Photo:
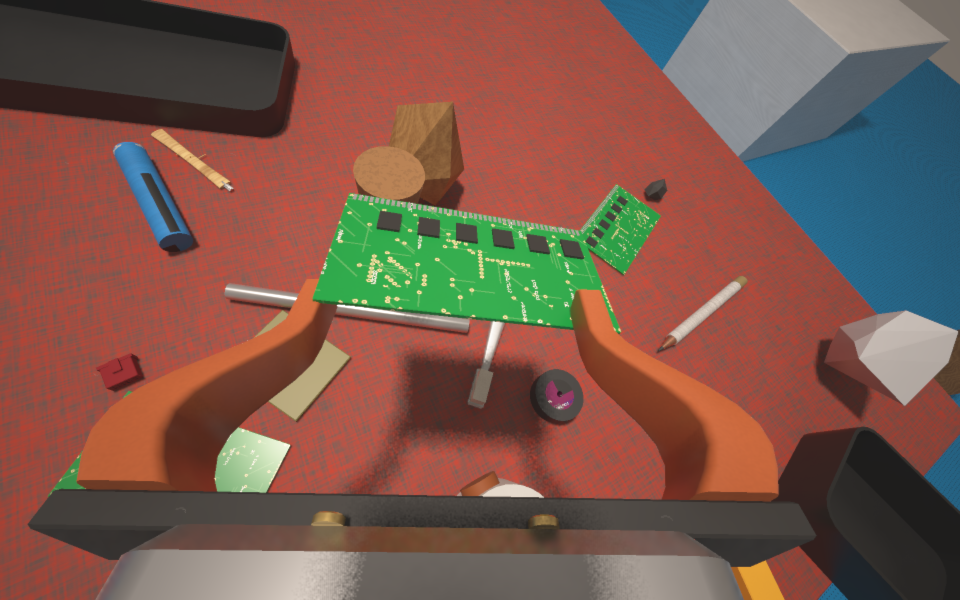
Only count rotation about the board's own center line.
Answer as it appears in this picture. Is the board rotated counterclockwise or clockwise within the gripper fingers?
clockwise
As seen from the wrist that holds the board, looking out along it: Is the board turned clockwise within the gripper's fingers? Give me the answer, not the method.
yes
